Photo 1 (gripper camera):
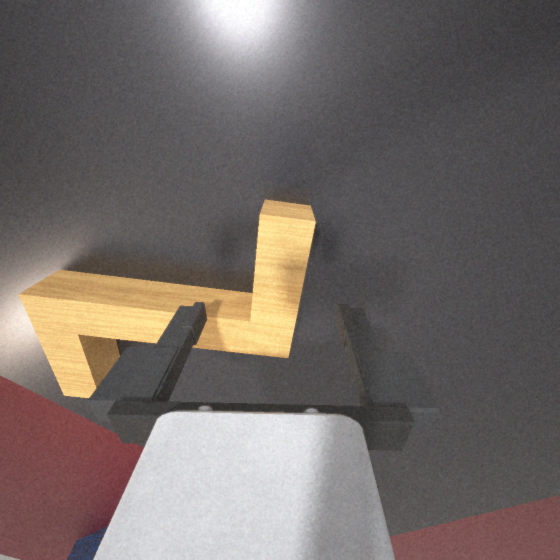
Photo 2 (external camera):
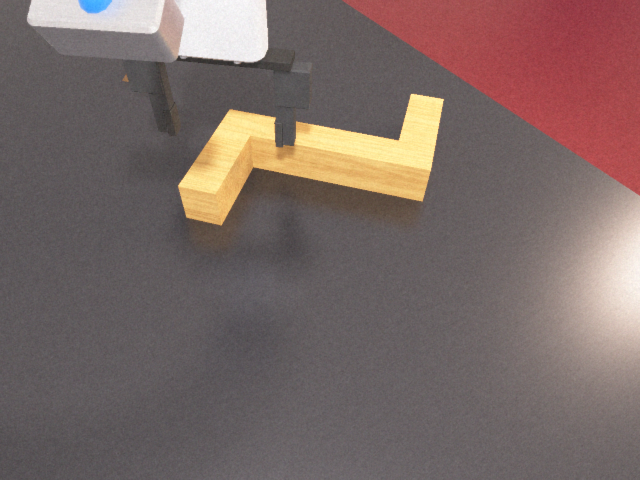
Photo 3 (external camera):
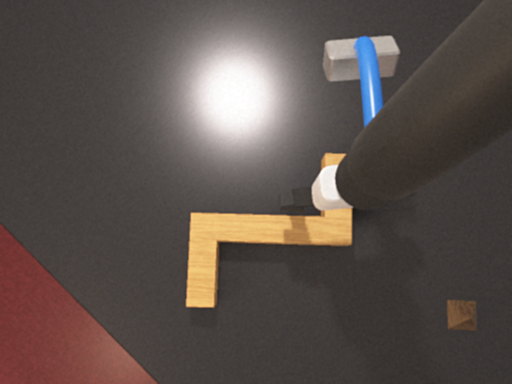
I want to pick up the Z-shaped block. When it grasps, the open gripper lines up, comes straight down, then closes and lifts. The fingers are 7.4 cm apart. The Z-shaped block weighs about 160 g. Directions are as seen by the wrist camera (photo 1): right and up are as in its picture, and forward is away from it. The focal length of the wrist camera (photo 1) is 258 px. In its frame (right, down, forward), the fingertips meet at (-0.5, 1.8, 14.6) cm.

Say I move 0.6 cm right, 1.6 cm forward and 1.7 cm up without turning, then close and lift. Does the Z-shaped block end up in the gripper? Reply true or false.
true
